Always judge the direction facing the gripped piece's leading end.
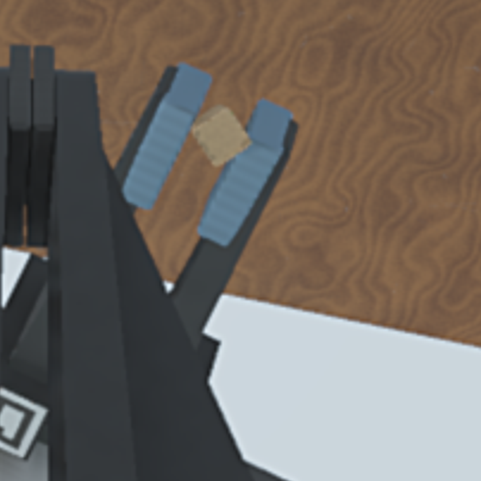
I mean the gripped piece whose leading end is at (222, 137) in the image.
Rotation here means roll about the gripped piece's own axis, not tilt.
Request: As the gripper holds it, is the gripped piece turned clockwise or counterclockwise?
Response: clockwise
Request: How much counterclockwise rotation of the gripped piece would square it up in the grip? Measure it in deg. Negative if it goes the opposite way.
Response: 31
